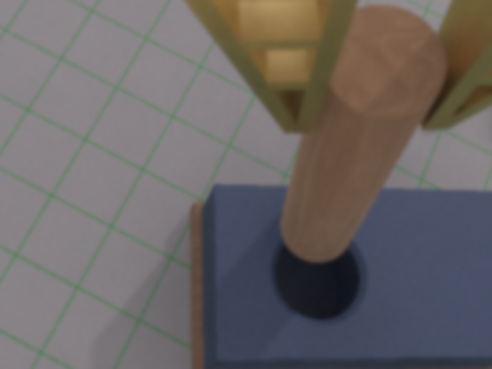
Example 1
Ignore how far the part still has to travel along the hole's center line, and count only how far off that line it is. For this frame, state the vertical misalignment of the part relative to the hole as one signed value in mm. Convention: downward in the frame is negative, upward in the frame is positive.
+11.0 mm

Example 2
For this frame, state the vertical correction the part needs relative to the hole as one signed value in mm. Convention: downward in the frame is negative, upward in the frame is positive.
-11.0 mm

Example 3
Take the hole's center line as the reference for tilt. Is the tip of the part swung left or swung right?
It's swung right.

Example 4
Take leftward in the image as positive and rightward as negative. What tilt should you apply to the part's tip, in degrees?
9°

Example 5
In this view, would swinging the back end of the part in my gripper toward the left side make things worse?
Yes

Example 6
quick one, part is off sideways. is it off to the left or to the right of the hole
to the left

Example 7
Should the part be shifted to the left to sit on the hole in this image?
No
